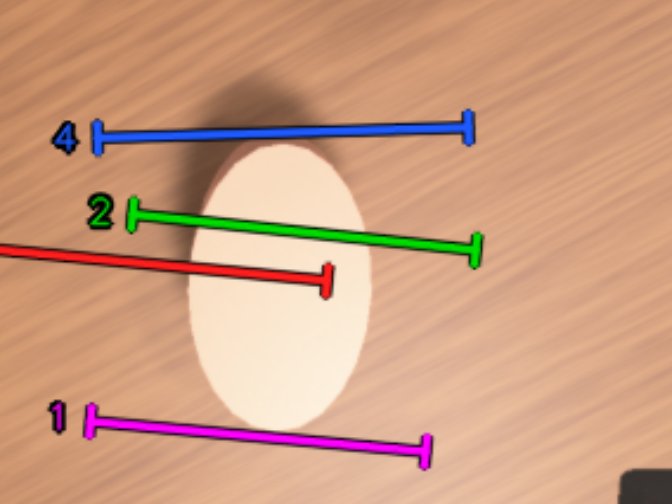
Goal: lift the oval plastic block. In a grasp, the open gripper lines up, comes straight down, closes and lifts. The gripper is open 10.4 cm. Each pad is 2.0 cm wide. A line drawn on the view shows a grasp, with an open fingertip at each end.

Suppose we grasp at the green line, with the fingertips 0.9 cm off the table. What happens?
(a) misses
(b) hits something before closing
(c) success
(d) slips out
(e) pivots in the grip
c
